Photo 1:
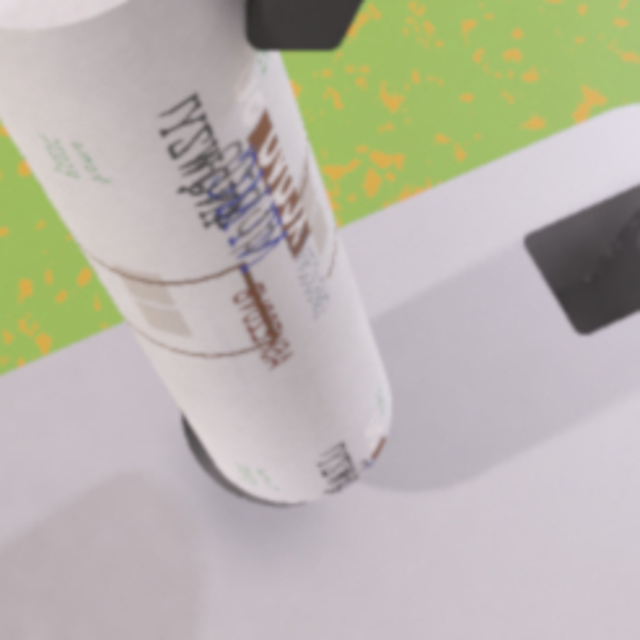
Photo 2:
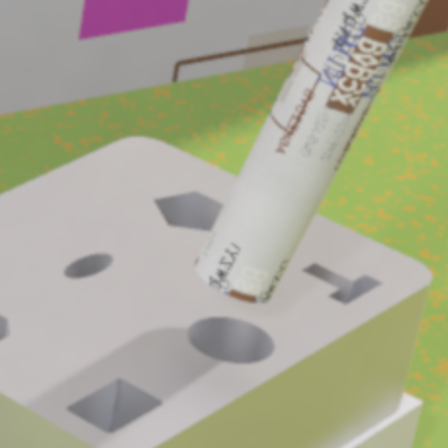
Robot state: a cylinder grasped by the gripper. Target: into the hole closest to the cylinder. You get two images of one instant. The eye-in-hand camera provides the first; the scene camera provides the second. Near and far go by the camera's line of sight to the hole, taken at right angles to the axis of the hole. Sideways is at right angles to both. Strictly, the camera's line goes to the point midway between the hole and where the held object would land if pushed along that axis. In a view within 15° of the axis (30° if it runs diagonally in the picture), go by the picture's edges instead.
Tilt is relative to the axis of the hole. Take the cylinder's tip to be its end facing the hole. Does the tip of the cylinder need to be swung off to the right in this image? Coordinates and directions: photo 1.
No.

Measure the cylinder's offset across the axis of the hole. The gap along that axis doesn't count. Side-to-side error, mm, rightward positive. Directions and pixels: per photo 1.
2 mm

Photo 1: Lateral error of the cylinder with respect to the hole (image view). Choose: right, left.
Right

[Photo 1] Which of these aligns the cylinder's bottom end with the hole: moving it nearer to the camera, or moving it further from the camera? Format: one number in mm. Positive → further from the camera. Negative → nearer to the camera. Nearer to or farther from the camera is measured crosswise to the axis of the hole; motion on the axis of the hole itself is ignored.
3

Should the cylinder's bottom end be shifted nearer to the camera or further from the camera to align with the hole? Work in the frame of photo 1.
Further
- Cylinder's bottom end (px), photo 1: [294, 407]
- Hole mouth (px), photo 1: [275, 411]
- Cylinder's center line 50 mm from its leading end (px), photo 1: [208, 224]
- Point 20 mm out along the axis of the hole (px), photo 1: [295, 362]
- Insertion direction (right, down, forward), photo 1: [0.00, 0.45, 0.89]
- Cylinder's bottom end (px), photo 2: [233, 279]
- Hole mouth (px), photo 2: [230, 339]
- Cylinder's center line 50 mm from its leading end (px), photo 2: [318, 114]
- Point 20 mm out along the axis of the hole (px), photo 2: [243, 274]
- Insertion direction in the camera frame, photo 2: [-0.04, 0.86, 0.50]
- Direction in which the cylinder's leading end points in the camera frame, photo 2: [-0.31, 0.83, 0.46]
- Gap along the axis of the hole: 16 mm
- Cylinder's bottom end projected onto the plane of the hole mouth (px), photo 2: [222, 332]
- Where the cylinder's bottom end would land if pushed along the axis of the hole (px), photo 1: [278, 443]
